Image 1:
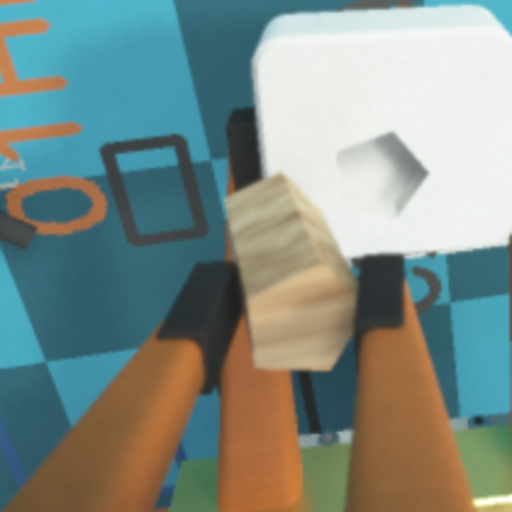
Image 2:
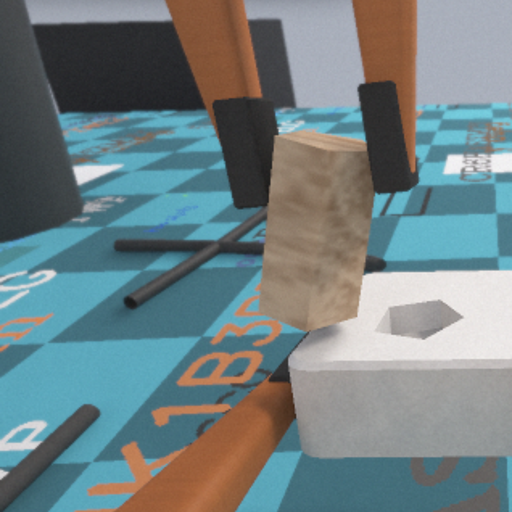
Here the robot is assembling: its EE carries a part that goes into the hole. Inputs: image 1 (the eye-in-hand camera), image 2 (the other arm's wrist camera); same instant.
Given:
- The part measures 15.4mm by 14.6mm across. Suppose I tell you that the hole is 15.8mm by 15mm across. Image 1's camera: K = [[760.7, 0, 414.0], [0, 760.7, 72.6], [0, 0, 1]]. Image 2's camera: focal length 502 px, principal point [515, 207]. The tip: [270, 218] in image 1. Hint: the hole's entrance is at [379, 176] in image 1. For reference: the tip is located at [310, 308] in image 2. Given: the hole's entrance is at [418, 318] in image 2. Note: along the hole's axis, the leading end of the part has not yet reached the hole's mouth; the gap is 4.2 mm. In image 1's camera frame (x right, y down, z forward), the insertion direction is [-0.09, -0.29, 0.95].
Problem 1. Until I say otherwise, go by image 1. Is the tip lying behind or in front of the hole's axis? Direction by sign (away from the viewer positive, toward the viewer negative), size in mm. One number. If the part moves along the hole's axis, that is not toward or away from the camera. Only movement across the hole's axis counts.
+5.7

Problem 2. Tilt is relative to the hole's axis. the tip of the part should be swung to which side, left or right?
right

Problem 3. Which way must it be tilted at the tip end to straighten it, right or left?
right

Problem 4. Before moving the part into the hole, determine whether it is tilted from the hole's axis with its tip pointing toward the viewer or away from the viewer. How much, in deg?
2° away

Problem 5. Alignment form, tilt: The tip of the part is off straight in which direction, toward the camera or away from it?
The tip is off straight by 2° away from the camera.

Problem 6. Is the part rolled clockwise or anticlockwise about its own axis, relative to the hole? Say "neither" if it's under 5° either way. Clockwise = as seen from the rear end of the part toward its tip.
neither

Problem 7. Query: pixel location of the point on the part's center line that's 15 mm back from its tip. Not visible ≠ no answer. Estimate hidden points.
[286, 265]

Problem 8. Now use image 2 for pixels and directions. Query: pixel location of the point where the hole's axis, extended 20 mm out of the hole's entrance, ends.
[409, 210]

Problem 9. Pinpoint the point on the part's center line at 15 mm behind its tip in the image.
[320, 225]

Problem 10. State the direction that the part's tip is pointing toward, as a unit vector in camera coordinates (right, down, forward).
[-0.20, 0.95, 0.23]

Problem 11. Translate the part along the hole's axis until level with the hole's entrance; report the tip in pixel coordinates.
[313, 330]

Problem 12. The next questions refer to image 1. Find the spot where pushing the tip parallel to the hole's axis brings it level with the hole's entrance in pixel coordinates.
[272, 206]

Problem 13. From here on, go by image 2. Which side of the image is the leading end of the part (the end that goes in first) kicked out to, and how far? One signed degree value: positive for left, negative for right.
13°

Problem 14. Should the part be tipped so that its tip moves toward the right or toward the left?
Its tip should move toward the right.

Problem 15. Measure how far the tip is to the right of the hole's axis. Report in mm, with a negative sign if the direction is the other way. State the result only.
-17.8
